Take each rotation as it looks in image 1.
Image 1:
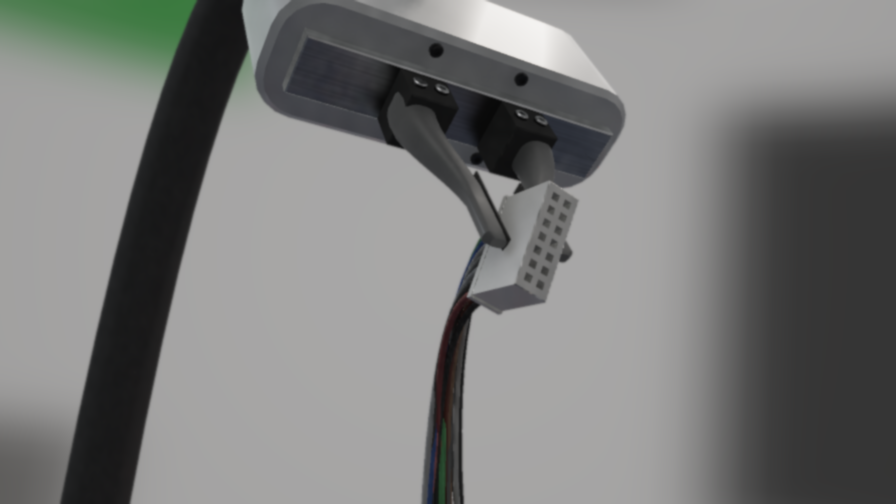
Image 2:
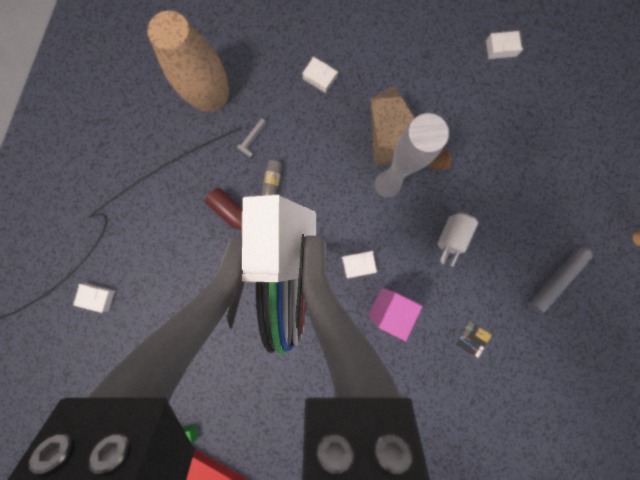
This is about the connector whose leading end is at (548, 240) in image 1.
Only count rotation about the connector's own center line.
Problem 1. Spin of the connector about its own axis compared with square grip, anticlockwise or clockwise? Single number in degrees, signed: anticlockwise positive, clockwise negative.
-17
